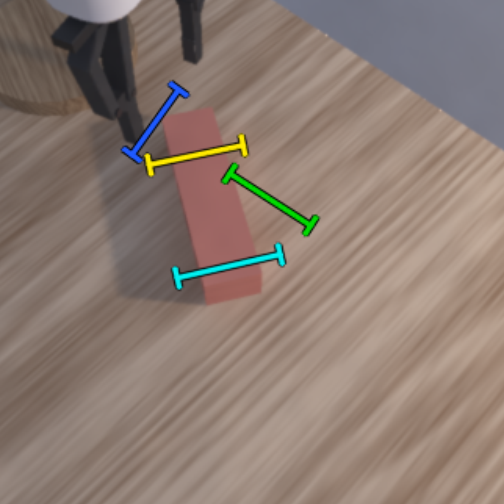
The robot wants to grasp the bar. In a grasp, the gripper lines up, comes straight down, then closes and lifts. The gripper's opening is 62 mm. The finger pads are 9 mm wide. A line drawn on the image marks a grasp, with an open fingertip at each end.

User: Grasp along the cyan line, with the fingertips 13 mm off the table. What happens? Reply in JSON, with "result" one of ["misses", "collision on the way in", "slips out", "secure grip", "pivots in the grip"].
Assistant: {"result": "secure grip"}
